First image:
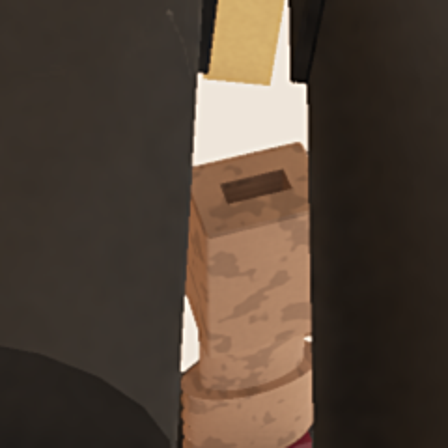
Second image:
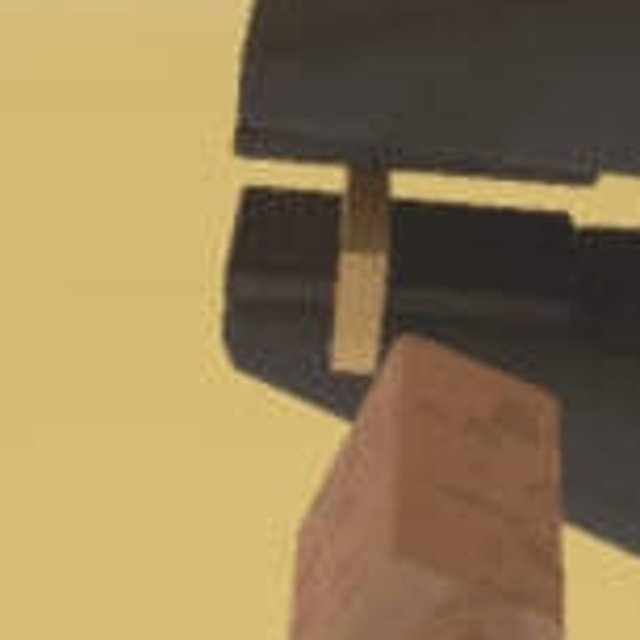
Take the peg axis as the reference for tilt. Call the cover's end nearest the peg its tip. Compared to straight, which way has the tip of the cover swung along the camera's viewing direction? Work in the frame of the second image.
Toward the camera

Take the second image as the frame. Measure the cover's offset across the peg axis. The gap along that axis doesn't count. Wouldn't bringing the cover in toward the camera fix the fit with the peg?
Yes

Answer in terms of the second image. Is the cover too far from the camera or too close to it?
Too far from the camera, by 3.8 mm.

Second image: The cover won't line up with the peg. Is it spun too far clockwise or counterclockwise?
It's spun 19° too far clockwise.

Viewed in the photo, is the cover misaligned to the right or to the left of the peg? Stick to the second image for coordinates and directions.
Right

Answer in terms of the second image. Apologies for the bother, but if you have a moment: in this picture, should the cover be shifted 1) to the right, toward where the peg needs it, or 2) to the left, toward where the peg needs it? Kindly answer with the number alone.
2

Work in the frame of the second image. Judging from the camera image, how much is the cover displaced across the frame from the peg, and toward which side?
4.0 mm toward the right
